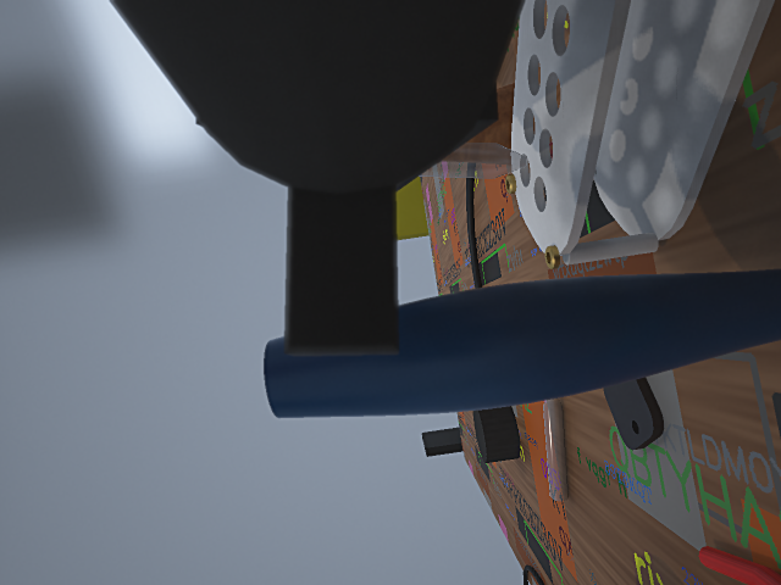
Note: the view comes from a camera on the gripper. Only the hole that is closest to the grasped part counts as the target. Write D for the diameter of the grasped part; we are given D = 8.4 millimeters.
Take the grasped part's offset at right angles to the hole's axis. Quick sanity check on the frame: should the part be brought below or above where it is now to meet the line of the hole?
Above

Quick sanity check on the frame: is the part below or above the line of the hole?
Below

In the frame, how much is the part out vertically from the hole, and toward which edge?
2.4 mm, toward the bottom edge

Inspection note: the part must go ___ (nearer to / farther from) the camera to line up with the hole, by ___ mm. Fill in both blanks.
Farther from, 1.2 mm

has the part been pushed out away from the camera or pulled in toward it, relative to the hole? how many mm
pulled in toward the camera, 1.2 mm

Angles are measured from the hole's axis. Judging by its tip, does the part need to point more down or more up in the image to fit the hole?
up

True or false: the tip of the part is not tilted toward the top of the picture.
True

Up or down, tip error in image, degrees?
Down 9.5°

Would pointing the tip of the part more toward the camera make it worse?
Yes

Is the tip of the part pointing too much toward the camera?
Yes
